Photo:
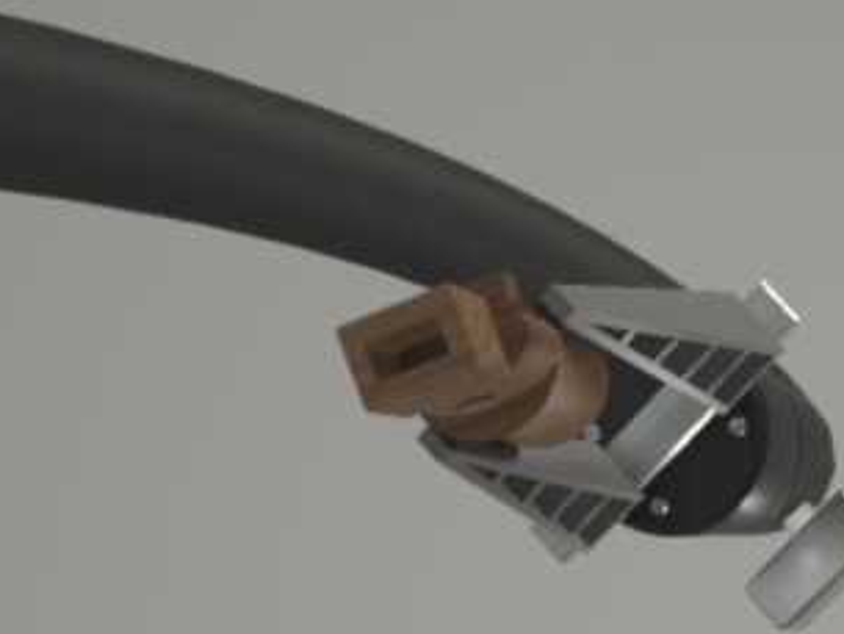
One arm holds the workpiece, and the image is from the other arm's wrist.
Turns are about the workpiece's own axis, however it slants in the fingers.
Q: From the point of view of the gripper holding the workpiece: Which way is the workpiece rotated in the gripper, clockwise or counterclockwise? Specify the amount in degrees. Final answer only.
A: counterclockwise, 25.7°
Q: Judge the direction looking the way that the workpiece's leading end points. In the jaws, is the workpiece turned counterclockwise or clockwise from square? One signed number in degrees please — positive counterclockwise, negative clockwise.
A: 25.7
